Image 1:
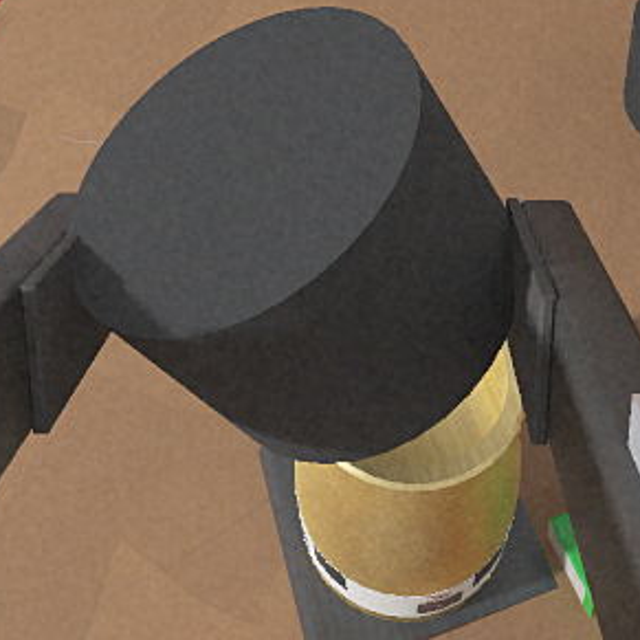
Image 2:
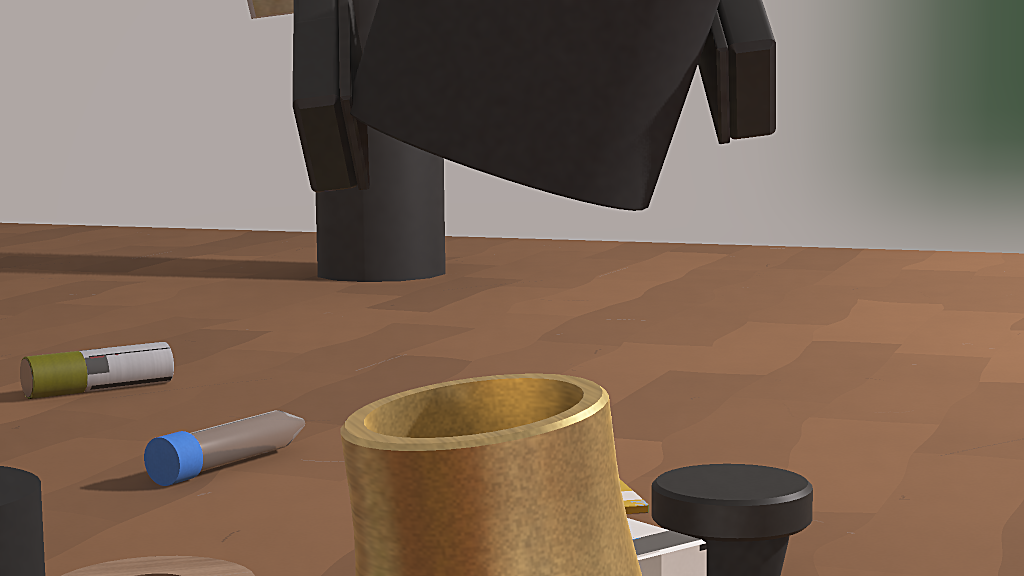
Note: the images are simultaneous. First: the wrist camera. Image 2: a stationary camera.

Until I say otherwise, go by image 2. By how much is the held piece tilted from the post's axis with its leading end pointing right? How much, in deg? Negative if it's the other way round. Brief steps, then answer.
Leading end at [497, 157]
20 mm back along its center line: [541, 23]
If it were straight, that would be at [479, 17]
The difference has a component of 60.7 px right
At about 7.08 px/mm, that's 60.7 / 7.08 = 8.6 mm
Its back end leans asin(8.6 / 20) = 25° that way, so its leading end points left
Answer: -25
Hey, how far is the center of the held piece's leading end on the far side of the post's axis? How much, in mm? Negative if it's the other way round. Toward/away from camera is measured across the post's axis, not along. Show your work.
Image 2: leading end at [497, 157], post at [473, 406]
Image 1: leading end at [360, 295], post at [412, 371]
Let g be the gap along the axis, d the offset away from image 2's camera, and s the offset to the right in image 2
s ≈ 8.0 mm
In image 2 it looks 34.8 mm out along the axis: 0.97 g + 0.24 d = 34.8
In image 1 it looks 9.3 mm out along the axis: 0.45 g - 0.89 d - 0.07 s = 9.3
Solving: g = 34.3 mm, d = 6.3 mm
Answer: 6.3
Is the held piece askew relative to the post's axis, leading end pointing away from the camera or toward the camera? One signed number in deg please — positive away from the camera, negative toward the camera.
1
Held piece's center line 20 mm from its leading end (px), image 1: [286, 212]
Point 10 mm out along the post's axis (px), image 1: [413, 341]
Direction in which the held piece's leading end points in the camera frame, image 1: [0.43, 0.63, 0.65]
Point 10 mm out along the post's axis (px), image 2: [464, 338]
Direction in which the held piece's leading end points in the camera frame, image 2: [-0.31, 0.93, 0.17]
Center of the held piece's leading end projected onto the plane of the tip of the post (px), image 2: [527, 389]
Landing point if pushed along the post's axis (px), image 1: [363, 408]
